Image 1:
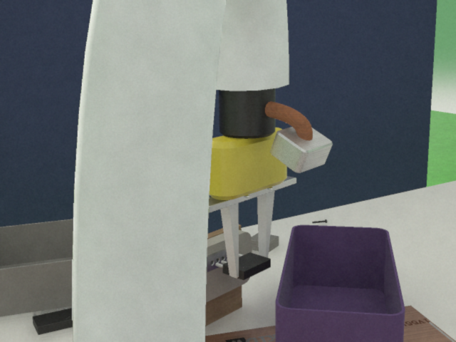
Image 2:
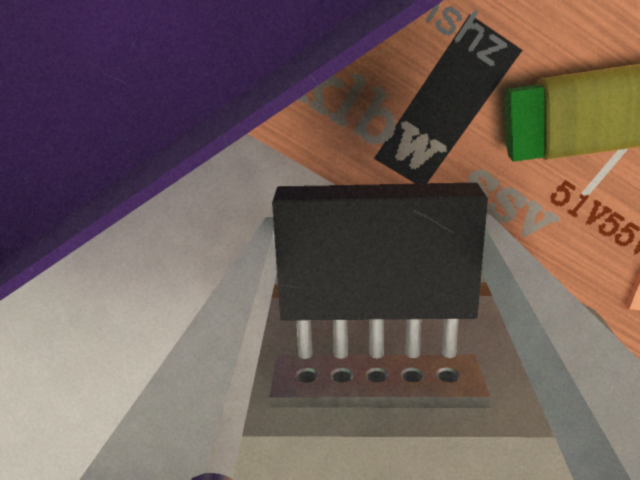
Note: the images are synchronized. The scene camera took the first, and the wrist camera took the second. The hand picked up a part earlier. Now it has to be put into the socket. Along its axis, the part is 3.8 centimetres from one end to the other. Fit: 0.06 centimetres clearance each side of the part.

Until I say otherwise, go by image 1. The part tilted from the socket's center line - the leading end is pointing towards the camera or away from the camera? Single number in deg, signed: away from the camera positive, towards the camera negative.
0

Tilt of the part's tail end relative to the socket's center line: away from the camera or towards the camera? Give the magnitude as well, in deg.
0°

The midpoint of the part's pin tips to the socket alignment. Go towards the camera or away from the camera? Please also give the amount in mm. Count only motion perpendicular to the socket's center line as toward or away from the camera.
0 mm
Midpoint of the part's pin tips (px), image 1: (227, 259)
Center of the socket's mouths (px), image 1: (223, 258)
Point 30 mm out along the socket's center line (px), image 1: (246, 265)
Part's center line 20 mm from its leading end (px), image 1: (242, 264)
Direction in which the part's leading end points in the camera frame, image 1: [-0.75, -0.15, 0.65]
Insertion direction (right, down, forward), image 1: [-0.75, -0.14, 0.65]
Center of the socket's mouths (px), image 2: (377, 375)
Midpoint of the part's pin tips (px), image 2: (376, 354)
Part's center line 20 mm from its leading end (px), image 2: (377, 274)
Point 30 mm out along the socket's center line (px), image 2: (378, 256)
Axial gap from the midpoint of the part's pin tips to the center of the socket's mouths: 6 mm
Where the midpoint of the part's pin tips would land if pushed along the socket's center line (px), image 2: (376, 374)
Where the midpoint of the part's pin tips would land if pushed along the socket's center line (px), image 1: (223, 258)
